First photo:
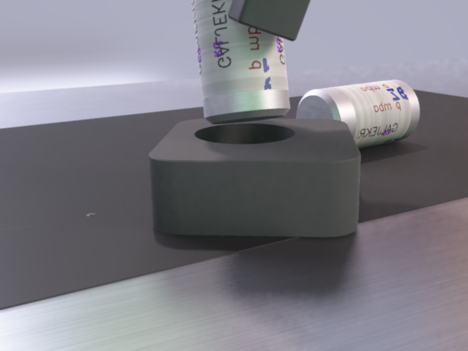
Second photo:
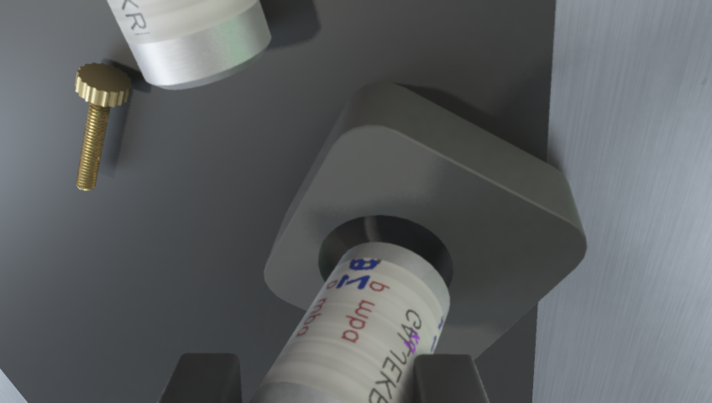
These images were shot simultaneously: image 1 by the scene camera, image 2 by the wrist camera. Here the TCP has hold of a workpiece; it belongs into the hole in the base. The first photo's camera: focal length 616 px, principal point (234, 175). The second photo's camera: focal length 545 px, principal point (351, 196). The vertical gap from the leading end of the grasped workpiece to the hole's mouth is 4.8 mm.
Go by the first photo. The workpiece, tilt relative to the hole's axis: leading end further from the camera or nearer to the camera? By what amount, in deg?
14° nearer
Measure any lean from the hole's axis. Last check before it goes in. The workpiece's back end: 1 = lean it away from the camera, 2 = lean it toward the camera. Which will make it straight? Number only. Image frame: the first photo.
2
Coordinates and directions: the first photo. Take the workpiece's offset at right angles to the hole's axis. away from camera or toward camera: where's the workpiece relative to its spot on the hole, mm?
toward camera, 3 mm
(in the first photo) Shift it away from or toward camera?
Away
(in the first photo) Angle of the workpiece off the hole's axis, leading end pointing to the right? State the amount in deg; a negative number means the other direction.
5
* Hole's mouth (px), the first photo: (244, 132)
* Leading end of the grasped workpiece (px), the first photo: (247, 119)
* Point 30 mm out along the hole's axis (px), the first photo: (243, 38)
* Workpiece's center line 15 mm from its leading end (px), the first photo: (242, 72)
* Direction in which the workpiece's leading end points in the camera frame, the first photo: [0.11, 0.99, 0.04]
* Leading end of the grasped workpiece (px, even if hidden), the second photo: (394, 283)
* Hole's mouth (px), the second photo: (384, 268)
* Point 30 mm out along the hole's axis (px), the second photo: (370, 372)
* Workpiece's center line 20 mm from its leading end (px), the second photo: (362, 347)
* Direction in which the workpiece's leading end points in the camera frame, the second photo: [0.39, -0.54, 0.74]
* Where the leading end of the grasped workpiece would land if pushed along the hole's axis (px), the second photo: (396, 269)
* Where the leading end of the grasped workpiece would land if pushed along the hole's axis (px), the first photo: (248, 134)
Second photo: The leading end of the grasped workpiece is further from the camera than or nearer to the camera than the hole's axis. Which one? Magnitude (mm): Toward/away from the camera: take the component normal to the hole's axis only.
0 mm
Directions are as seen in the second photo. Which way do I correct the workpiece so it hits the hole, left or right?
left
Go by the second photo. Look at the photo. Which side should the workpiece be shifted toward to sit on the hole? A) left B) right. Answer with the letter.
A
